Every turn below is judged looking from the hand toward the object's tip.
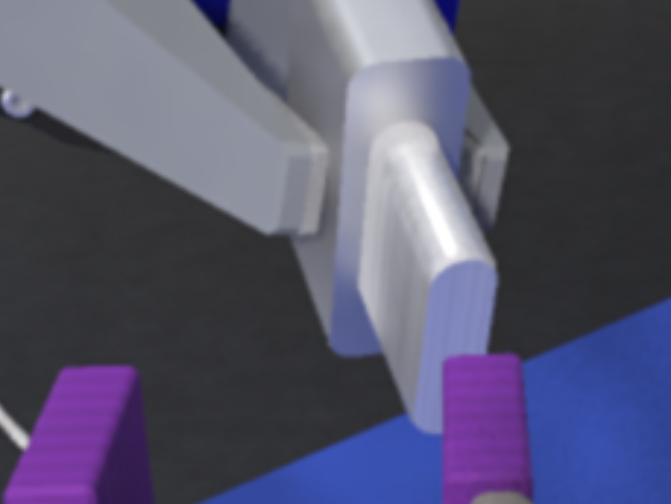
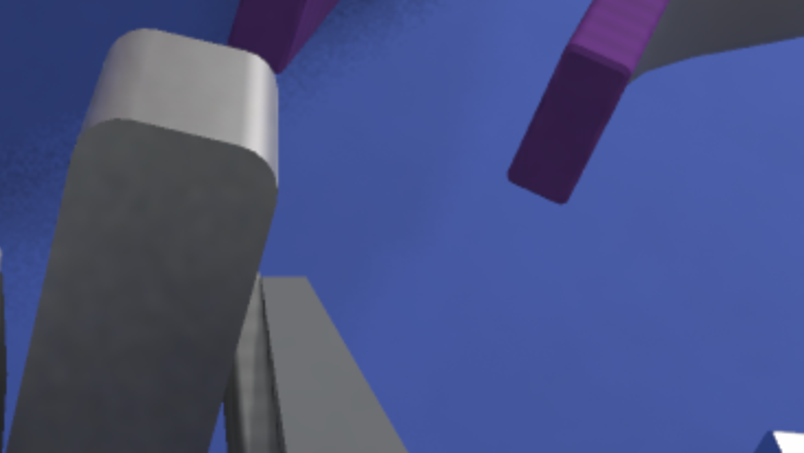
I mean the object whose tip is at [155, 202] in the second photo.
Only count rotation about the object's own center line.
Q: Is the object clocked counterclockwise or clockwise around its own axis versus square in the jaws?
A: Clockwise
